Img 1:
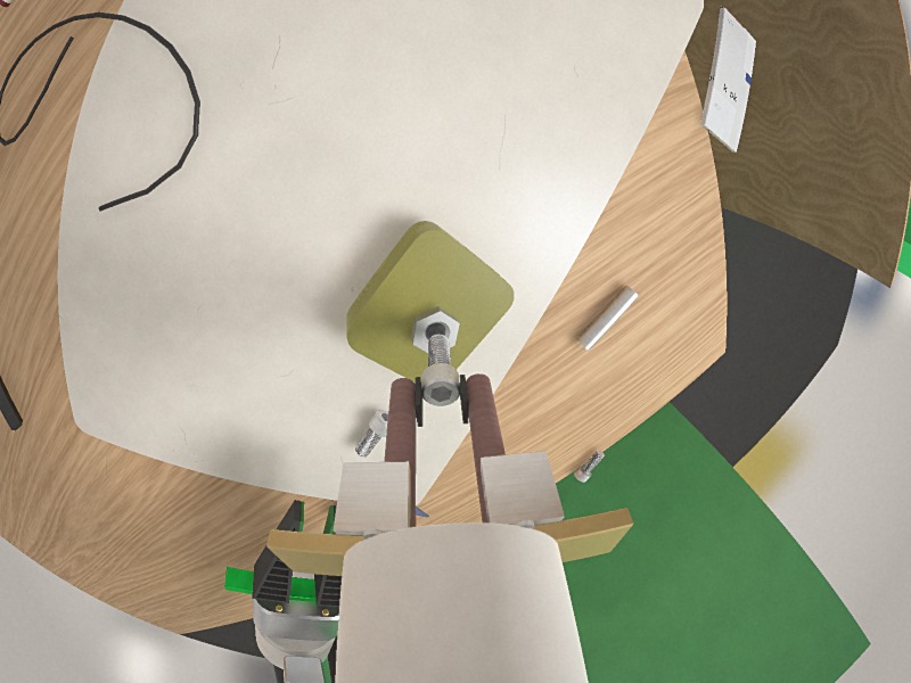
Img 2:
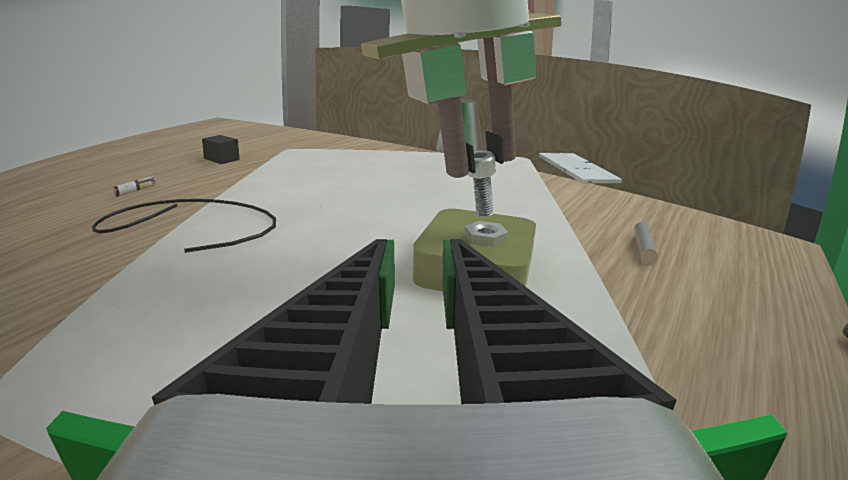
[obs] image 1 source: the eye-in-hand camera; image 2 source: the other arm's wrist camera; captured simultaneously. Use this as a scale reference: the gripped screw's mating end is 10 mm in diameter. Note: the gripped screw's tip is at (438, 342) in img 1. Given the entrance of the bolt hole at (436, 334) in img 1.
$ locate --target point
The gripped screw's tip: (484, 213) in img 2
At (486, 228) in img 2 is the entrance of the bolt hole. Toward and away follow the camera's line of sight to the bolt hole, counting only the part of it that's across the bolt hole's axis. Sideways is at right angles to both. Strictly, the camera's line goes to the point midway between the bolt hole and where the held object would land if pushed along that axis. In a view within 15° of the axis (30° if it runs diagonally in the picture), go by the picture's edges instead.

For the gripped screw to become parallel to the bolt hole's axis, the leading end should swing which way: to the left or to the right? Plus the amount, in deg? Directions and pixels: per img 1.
Left, 13°

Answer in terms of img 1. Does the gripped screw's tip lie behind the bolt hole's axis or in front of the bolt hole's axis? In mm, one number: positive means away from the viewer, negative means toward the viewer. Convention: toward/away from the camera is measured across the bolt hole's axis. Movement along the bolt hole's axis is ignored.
-1.4

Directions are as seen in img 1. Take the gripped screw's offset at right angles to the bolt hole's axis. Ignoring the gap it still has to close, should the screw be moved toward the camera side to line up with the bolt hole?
No
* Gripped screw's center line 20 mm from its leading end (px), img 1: (439, 369)
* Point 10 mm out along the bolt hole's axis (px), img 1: (441, 344)
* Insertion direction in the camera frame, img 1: [-0.28, -0.50, 0.82]
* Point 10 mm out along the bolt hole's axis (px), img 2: (487, 212)
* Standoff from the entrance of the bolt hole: 9.4 mm
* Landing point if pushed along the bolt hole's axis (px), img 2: (483, 228)
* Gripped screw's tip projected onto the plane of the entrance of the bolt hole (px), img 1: (433, 332)
